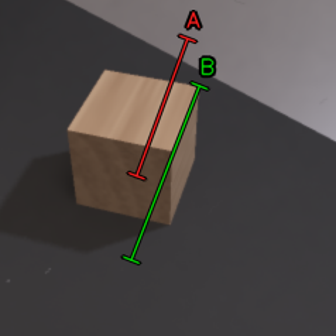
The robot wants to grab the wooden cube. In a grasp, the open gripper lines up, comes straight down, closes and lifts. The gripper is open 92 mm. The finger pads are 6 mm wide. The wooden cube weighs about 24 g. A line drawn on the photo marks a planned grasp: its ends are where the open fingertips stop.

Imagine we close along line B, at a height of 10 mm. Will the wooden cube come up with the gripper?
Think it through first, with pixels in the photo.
Open fingertips: [131, 260] and [199, 86]
Way in: clear.
The fingers overlap it by 24 mm from their tips.
Width at the pads: 34 mm
Once gripped, the pads press on it head-on.
Weight: about 24 g
Center of mass: [136, 145], 11 mm horizontally from the middle of where it's gripped
The pads can hold that.
Answer: Yes
